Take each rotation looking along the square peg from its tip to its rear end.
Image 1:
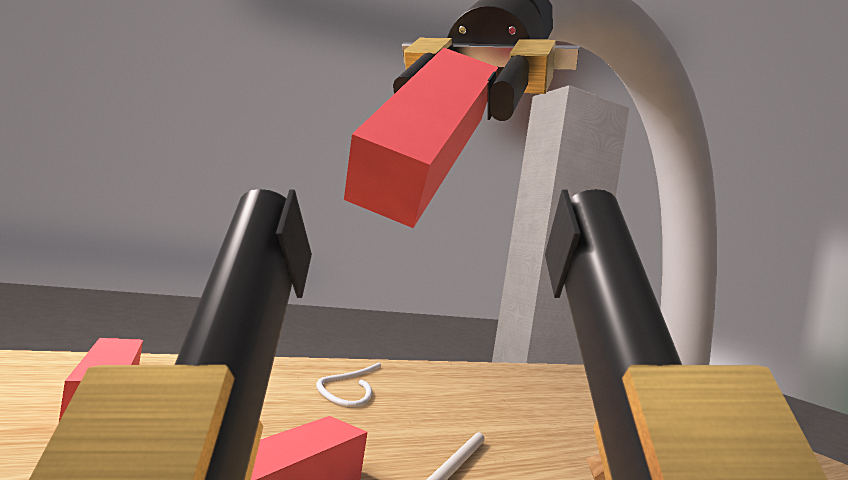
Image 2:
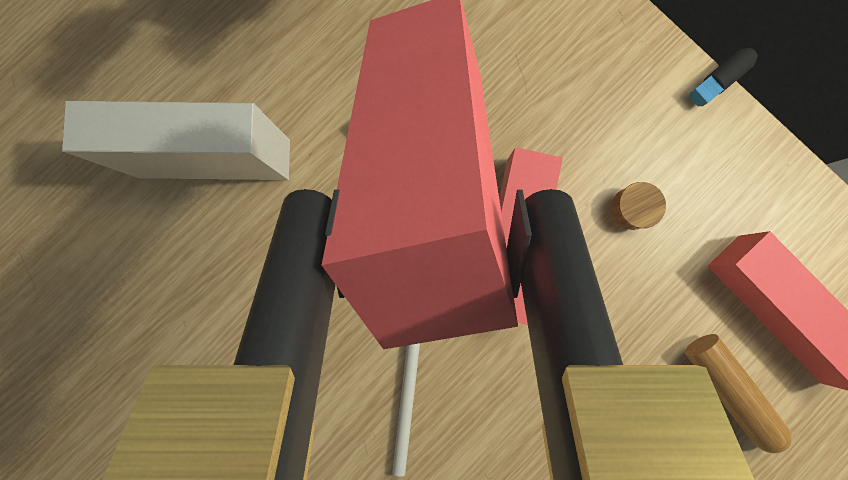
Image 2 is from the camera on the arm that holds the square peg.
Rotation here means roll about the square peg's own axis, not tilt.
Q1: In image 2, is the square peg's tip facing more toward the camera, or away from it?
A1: Away
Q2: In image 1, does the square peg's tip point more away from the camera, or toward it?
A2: Toward
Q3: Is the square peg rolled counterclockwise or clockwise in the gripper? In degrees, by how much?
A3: Clockwise, 18°
